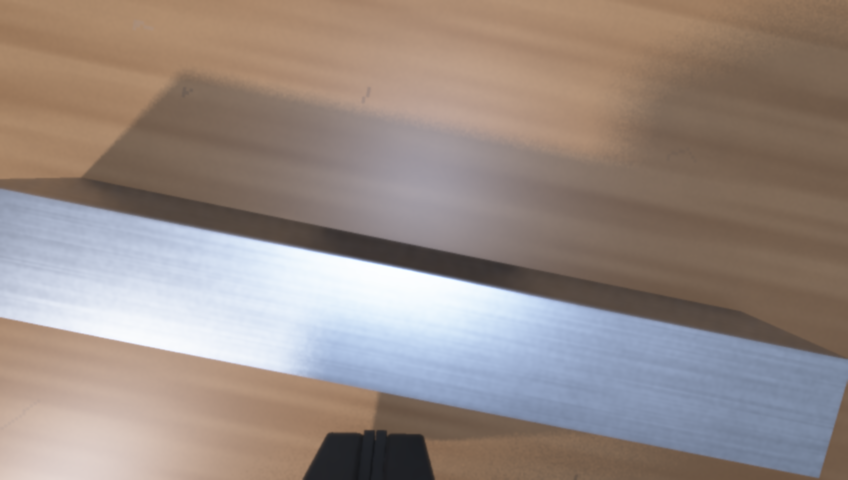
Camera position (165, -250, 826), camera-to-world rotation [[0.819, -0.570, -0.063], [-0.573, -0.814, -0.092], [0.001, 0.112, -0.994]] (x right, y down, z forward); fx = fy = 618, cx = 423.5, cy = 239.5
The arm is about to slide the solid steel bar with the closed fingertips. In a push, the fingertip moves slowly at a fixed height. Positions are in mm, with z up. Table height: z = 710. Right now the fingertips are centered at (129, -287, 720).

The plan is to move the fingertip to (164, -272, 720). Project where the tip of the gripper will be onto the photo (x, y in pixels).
(490, 274)

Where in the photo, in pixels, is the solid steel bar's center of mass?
(403, 308)

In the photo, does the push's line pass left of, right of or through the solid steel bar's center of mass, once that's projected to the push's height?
Right of it

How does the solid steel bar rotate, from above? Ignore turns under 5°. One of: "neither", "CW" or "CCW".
CCW

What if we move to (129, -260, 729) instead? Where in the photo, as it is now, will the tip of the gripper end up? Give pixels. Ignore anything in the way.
(273, 348)

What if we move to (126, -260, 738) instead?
(242, 378)
